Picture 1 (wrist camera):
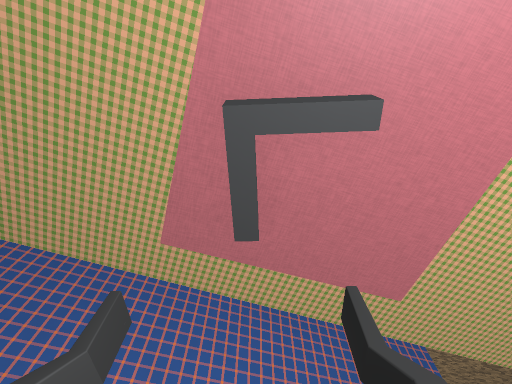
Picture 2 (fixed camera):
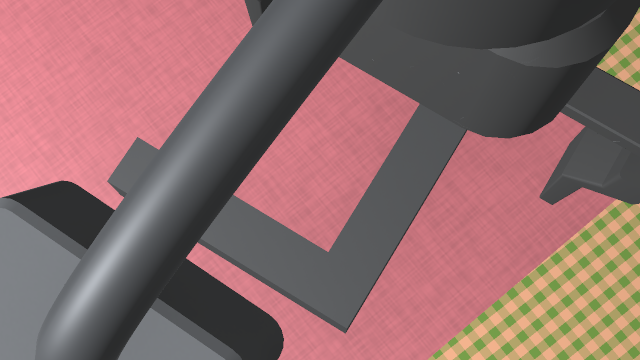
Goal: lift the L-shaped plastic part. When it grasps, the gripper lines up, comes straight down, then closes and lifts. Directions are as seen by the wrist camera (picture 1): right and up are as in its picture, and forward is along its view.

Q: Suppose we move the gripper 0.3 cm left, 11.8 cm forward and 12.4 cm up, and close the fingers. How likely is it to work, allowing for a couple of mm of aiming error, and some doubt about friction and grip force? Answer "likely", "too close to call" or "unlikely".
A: unlikely

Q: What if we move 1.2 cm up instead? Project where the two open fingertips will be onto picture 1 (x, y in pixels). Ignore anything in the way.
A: (126, 281) and (343, 277)
